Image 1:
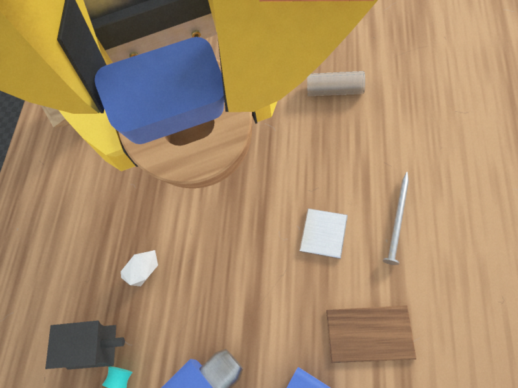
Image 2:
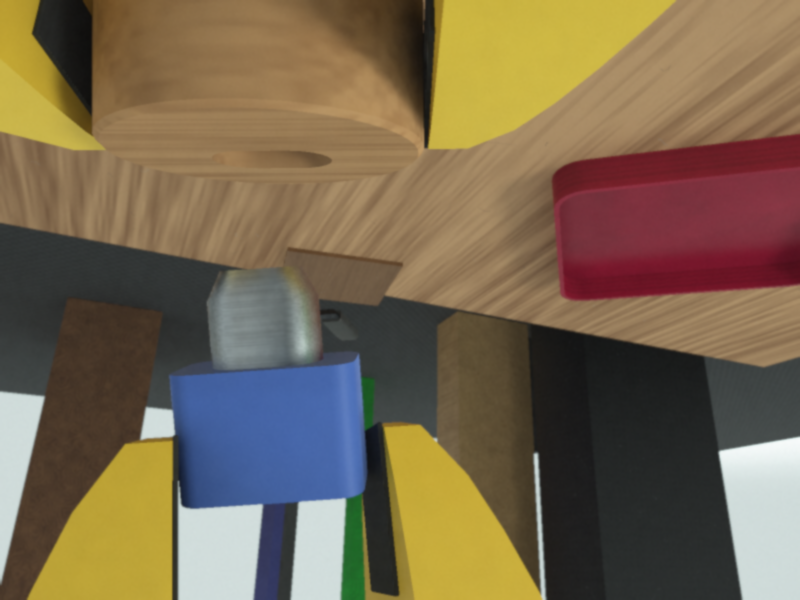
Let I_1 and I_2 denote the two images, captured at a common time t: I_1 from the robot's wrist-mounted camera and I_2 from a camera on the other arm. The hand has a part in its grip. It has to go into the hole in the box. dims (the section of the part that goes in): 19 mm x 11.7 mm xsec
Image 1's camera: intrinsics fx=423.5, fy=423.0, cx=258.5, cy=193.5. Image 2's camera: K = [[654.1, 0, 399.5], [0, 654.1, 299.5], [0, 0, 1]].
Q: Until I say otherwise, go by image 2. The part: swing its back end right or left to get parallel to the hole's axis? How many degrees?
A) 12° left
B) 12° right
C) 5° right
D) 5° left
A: D

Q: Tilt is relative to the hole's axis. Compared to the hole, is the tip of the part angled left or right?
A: Left.

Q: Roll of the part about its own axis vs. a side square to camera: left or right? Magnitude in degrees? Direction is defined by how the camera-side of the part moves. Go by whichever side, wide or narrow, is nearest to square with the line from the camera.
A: left, 12°

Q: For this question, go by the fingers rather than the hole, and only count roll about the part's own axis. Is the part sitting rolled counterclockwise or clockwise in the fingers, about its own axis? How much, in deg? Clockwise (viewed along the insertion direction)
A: counterclockwise, 19°

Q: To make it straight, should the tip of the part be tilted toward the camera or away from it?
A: The tip should be tilted 3° away from the camera.

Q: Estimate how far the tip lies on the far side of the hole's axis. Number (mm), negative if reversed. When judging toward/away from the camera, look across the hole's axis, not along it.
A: 0.4
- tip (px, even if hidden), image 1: [175, 115]
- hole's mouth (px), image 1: [188, 125]
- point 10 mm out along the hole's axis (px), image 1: [184, 119]
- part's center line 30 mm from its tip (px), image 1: [164, 92]
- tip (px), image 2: [261, 268]
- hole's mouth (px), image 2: [272, 160]
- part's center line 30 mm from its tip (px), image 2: [274, 440]
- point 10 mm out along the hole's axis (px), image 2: [272, 217]
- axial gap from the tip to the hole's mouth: 18.8 mm
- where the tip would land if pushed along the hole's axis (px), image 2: [261, 160]
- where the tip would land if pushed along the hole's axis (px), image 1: [183, 127]

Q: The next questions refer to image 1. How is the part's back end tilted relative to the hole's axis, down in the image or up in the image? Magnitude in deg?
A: down, 2°

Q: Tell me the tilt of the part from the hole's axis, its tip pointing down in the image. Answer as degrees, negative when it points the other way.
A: -2
